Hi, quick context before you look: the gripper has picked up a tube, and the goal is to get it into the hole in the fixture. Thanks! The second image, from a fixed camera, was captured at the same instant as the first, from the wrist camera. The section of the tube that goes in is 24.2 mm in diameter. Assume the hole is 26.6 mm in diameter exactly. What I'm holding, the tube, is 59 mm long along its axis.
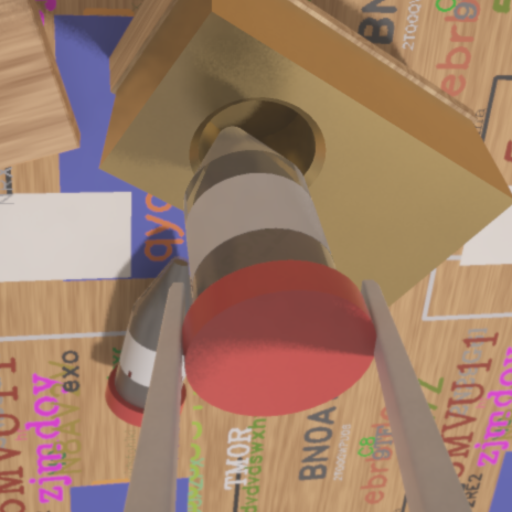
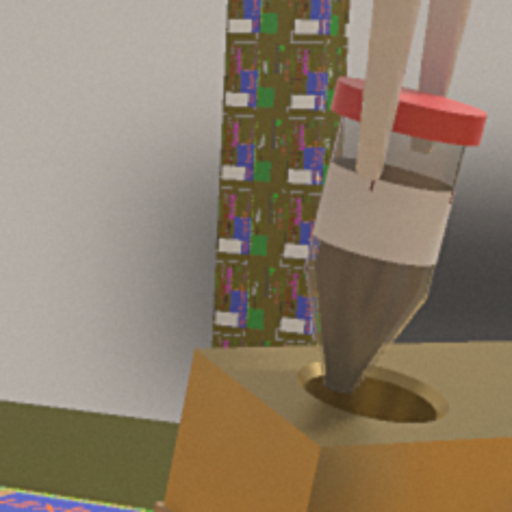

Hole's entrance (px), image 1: (257, 155)
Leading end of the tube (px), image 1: (231, 138)
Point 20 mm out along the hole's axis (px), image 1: (262, 214)
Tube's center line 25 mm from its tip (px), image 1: (248, 211)
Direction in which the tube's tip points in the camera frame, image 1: [-0.10, -0.57, 0.81]
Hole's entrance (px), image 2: (372, 391)
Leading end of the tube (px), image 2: (338, 388)
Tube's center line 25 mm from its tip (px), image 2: (369, 266)
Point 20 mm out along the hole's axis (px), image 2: (394, 296)
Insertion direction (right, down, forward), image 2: [-0.18, 0.94, 0.28]
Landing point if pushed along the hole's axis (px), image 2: (338, 390)
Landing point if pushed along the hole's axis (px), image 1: (231, 136)
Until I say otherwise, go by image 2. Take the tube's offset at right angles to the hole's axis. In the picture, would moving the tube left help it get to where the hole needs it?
No
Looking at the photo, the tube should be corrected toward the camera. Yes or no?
No
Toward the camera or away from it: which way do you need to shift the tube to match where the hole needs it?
Away
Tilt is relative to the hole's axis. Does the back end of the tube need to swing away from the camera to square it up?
No
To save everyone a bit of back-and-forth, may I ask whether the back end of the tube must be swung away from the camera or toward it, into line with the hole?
Toward
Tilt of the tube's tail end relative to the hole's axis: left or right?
Right
